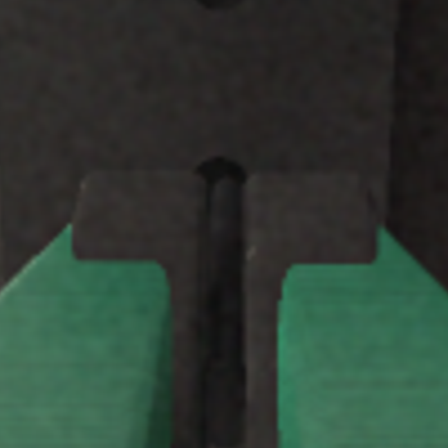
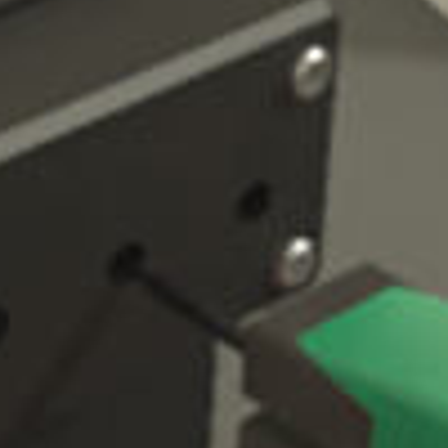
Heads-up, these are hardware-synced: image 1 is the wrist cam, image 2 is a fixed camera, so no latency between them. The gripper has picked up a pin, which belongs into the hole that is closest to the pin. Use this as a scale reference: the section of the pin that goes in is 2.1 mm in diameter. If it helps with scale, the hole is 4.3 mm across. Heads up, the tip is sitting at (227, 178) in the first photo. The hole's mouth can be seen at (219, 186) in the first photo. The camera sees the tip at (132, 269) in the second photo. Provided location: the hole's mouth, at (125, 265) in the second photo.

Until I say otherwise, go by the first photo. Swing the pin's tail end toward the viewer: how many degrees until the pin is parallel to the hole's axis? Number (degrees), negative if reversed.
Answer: 0
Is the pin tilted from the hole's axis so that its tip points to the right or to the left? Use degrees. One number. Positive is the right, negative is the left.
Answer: 0
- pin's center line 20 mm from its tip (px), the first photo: (226, 290)
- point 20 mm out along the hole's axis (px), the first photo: (217, 299)
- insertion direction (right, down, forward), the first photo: [-0.03, -0.43, 0.90]
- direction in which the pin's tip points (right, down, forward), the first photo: [-0.03, -0.43, 0.90]
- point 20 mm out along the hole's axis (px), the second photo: (297, 376)
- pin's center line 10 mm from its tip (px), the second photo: (216, 323)
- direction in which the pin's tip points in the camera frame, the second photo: [-0.72, -0.47, 0.52]
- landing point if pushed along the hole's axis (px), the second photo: (131, 268)
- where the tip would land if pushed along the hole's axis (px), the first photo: (227, 177)
